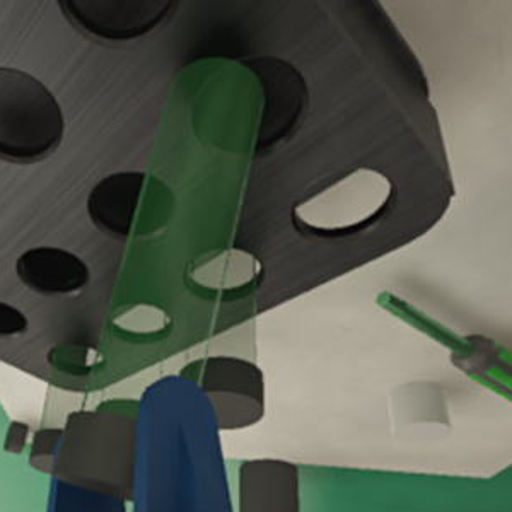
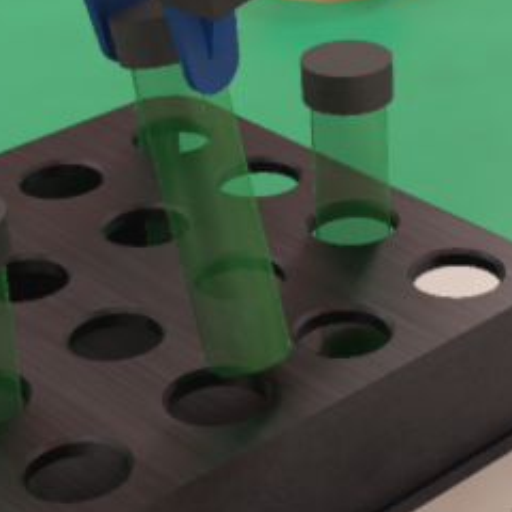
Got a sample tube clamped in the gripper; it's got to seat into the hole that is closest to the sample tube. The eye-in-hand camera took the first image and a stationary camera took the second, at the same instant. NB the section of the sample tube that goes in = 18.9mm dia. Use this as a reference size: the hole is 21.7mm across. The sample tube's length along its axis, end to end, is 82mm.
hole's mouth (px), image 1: (248,113)
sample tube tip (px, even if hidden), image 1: (216,96)
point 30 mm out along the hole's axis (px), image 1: (248,216)
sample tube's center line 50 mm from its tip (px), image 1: (160,320)
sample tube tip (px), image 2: (250,360)
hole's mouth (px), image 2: (217,395)
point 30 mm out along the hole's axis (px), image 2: (208,275)
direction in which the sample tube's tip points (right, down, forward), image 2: [0.20, 0.94, 0.27]
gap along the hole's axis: 4.3 mm
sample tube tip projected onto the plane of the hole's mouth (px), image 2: (251,376)
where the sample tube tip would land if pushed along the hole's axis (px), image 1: (216,82)
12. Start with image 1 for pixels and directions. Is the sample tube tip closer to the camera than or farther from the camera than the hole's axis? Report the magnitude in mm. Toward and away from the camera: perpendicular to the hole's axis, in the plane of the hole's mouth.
closer, 7.5 mm
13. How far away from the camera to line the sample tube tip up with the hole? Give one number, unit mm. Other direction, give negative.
+7.5
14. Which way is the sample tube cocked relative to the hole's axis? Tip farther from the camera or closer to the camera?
closer
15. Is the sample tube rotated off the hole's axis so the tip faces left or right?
right
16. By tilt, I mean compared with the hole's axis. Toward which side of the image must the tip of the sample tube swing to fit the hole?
Left
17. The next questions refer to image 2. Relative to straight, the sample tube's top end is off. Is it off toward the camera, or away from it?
away
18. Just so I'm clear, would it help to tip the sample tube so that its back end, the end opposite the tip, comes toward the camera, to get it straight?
Yes
